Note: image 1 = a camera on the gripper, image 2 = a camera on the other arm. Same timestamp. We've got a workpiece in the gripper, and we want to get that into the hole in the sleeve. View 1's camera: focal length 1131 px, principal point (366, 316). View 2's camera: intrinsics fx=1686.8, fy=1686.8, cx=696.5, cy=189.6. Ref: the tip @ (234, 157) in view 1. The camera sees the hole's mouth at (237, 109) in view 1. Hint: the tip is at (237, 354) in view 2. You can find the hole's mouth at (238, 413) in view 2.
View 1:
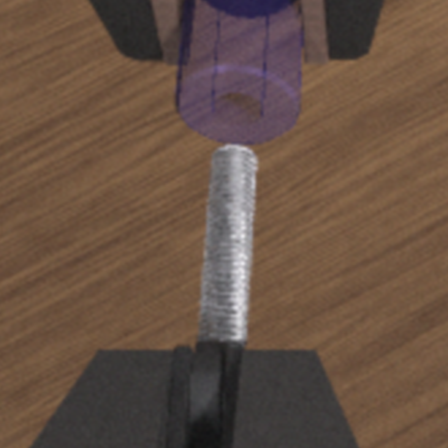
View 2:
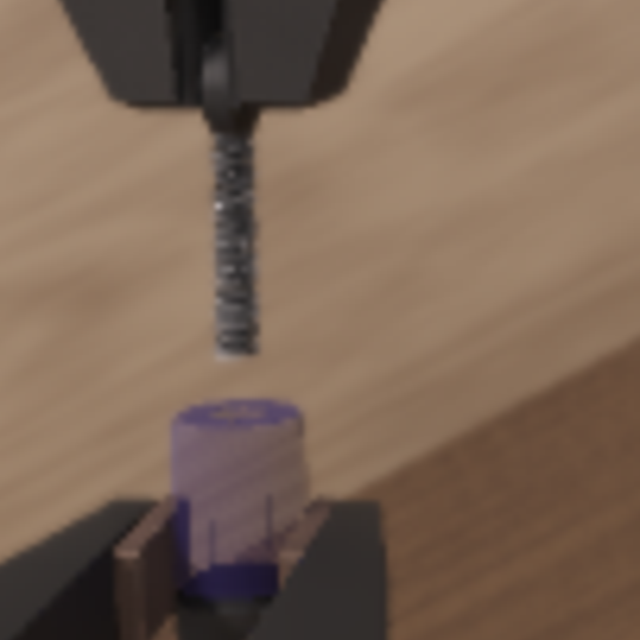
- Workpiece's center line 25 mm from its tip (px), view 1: (216, 425)
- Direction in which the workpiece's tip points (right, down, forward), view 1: [0.00, -0.88, 0.47]
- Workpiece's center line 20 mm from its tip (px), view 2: (233, 122)
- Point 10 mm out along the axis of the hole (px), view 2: (236, 298)
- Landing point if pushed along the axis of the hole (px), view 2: (238, 413)
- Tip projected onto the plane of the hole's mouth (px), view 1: (237, 109)
